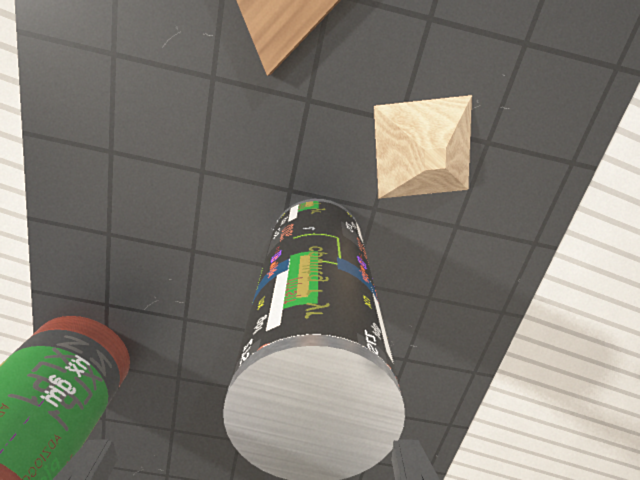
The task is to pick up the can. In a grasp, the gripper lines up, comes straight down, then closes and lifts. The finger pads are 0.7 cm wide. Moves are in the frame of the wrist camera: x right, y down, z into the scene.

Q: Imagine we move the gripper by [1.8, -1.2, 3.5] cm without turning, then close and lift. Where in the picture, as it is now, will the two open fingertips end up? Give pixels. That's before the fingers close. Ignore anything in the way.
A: [222, 360] and [428, 360]

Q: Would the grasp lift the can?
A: Yes
